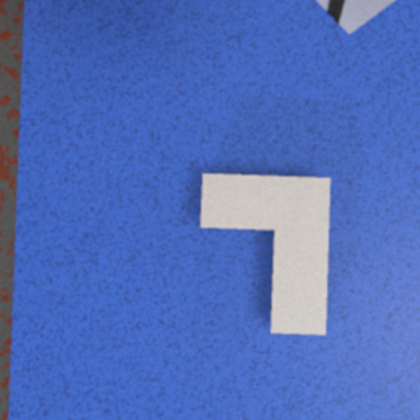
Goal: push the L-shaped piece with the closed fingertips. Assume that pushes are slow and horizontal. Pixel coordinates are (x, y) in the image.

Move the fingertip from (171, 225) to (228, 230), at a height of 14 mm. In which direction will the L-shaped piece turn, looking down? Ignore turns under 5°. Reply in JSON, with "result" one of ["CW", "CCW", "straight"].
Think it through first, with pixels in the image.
In the image, it goes mostly right.
The center of mass is at (280, 237).
The push's line passes through the center of mass.
Pushing right, through the center of mass, slides it with almost no turn.
Answer: {"result": "straight"}
